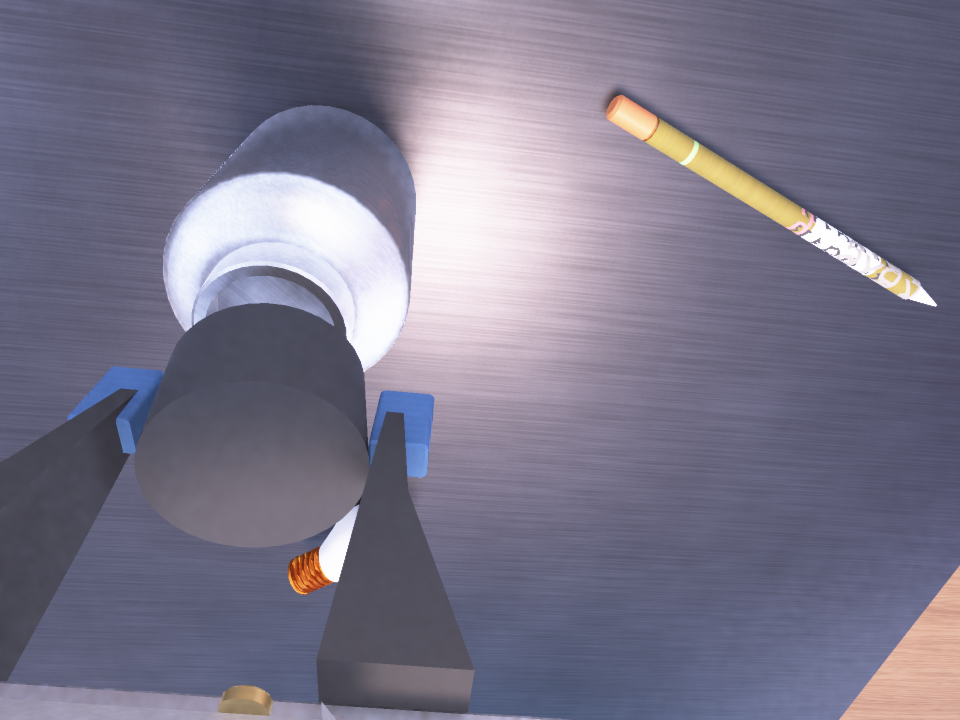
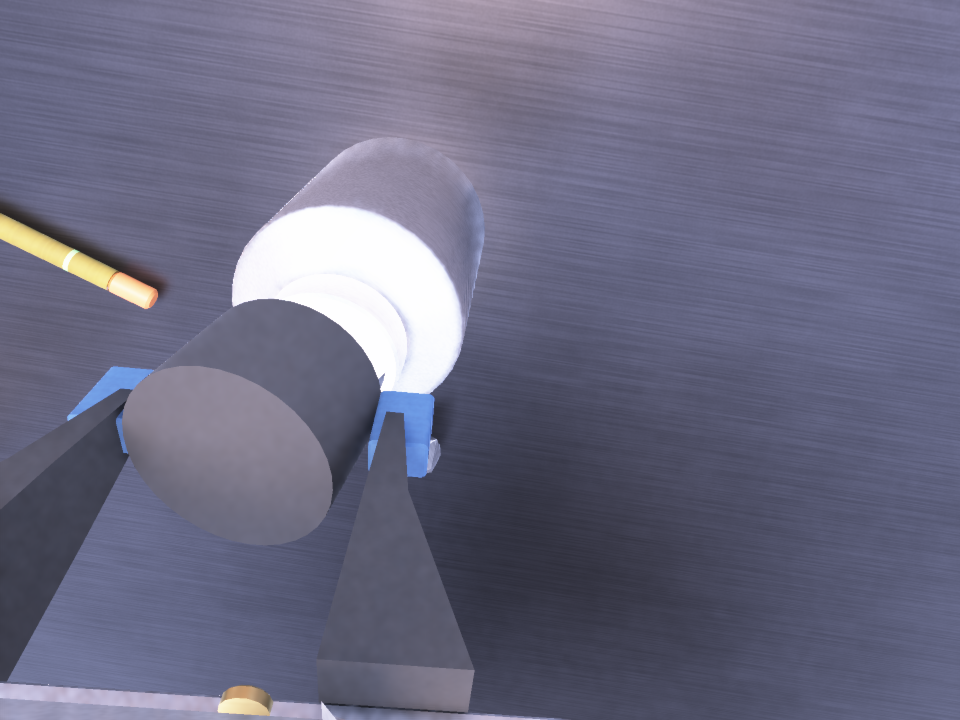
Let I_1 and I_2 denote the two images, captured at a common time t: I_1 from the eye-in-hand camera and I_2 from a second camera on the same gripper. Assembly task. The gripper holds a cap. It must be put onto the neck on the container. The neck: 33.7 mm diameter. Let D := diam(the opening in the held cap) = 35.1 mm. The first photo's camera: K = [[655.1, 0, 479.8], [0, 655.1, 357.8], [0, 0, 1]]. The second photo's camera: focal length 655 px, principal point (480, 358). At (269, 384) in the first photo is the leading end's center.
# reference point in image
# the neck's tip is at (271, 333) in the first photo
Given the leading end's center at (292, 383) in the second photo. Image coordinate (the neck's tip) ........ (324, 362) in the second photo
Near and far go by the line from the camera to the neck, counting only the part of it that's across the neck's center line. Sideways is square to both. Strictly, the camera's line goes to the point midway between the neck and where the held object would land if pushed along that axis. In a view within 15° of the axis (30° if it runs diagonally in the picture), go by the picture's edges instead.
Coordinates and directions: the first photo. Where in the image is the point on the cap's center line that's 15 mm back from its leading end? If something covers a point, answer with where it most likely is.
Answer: (262, 432)

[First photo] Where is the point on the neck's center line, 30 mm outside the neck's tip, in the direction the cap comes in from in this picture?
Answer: (236, 419)

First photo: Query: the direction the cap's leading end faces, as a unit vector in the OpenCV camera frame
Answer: [-0.17, -0.55, 0.82]

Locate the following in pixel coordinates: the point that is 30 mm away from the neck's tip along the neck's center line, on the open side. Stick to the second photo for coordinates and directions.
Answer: (277, 448)

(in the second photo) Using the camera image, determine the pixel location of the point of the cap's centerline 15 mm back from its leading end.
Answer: (256, 427)

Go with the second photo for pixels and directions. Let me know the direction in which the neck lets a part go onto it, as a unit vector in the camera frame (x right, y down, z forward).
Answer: [0.08, -0.52, 0.85]

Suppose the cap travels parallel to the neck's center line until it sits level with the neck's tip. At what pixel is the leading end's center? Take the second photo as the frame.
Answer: (313, 347)

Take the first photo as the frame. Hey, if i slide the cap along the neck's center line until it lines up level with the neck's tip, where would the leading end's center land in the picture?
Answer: (283, 347)

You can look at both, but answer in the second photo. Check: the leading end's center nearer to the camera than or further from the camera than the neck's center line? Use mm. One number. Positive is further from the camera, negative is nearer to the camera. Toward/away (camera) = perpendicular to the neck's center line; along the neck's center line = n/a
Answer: -2.1

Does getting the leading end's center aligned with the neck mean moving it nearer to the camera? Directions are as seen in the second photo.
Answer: No

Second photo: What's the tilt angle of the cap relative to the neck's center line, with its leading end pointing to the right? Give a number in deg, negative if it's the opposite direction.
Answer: +6

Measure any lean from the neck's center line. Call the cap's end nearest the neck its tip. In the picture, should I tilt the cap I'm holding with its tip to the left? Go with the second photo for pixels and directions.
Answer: Yes
